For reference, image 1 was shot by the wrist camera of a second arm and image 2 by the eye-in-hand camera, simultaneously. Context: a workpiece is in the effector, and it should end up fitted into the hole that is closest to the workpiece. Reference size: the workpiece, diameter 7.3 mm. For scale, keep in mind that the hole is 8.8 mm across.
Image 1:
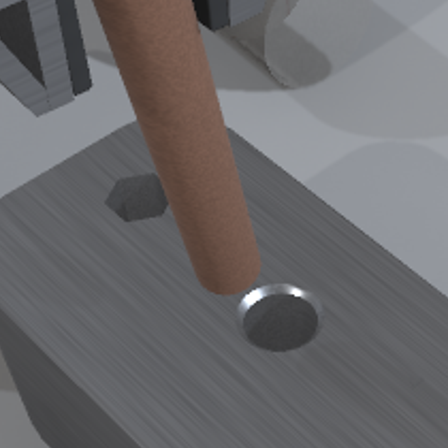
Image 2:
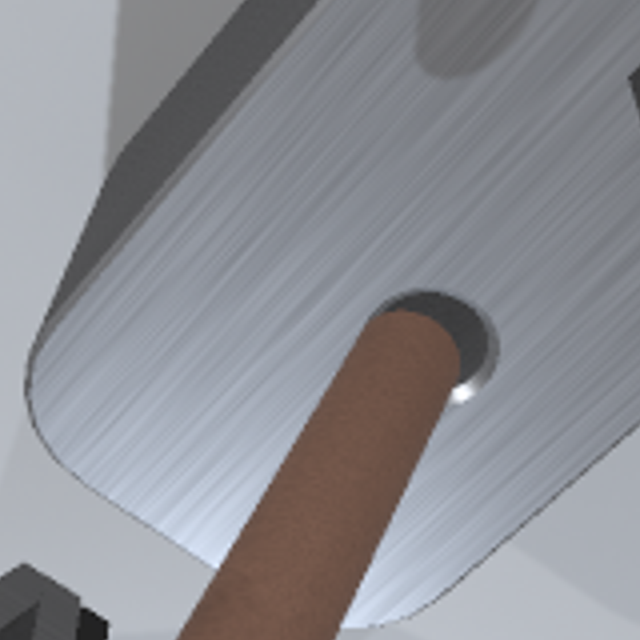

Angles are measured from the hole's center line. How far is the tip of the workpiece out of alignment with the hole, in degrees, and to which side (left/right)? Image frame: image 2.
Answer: 13.9 degrees, right

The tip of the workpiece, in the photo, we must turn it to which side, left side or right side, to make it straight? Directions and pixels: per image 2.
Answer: left

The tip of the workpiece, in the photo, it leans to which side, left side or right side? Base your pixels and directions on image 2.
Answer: right

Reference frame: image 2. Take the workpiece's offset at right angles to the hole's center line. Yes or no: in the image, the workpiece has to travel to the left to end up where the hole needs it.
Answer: No

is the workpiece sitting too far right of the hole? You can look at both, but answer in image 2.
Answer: no

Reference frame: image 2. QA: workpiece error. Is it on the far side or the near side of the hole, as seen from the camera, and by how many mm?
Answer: Near side, 4.9 mm

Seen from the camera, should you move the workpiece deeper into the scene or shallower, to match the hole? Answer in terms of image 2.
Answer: Deeper

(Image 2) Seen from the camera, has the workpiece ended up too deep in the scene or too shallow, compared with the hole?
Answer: Too shallow
